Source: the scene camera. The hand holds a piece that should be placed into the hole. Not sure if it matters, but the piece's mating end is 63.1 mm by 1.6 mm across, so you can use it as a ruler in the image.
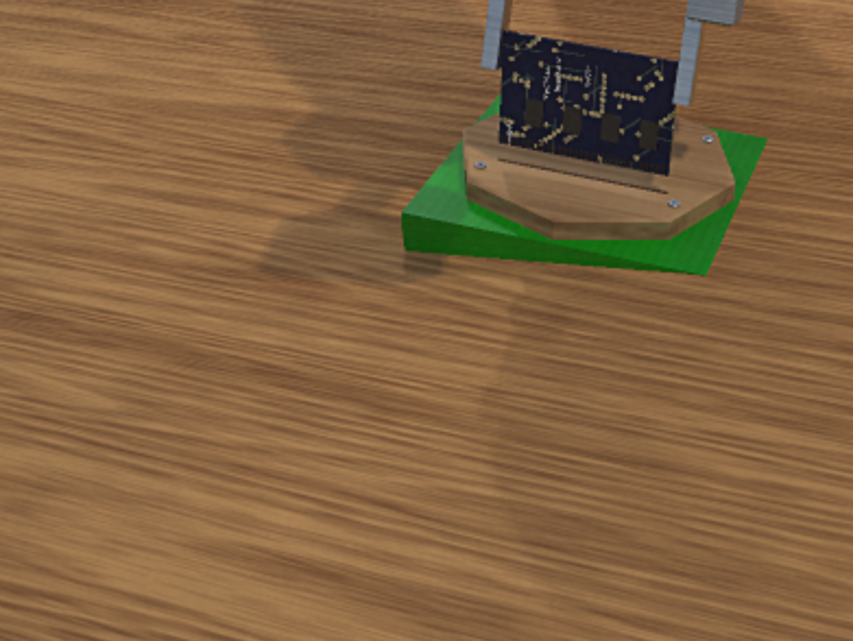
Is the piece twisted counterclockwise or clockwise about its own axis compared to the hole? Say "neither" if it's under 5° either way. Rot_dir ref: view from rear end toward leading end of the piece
neither
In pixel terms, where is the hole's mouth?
[581, 176]
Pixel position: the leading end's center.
[582, 159]
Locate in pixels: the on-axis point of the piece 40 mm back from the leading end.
[590, 56]
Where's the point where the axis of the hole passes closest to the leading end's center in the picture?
[583, 158]
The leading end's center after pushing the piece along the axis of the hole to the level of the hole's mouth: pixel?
[581, 176]
